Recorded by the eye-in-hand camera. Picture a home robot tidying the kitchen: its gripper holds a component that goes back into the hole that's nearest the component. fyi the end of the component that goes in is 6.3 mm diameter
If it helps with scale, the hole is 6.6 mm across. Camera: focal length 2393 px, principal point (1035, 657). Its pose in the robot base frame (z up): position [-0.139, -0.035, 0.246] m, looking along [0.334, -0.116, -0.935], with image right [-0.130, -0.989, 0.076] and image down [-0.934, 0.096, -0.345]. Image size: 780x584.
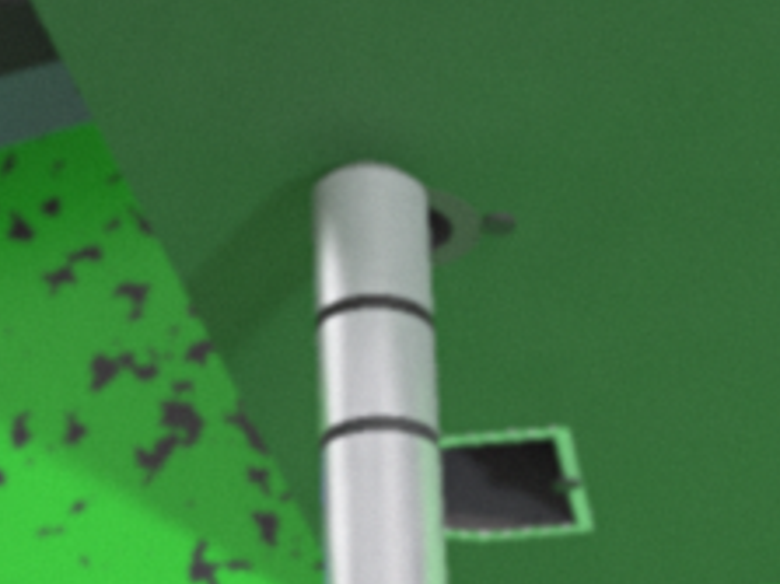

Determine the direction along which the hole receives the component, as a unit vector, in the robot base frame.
[1.00, 0.00, 0.00]
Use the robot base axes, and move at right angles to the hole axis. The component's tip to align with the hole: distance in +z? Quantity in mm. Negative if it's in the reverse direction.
-7.7
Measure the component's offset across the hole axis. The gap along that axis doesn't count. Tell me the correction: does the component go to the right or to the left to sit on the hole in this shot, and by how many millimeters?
To the right, 1.5 millimeters
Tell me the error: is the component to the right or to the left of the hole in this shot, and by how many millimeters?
To the left, 1.5 millimeters
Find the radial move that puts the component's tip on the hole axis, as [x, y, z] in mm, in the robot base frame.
[0.0, -0.4, -7.7]
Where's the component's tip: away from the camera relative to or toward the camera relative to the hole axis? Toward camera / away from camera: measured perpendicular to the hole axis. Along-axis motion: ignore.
Toward
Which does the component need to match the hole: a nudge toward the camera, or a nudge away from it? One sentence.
It needs a nudge away from the camera.
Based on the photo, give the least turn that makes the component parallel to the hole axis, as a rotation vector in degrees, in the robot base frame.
[0, 0, 0]
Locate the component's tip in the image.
(368, 183)
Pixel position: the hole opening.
(397, 229)
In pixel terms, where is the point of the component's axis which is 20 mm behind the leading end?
(382, 497)
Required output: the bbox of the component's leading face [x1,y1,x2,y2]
[329, 162, 408, 203]
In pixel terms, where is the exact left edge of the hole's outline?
(341, 228)
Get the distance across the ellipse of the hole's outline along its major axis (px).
112 px
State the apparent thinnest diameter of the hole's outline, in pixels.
56 px
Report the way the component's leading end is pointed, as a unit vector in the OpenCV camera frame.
[-0.13, -0.93, 0.33]
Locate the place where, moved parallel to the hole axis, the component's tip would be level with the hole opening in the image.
(368, 161)
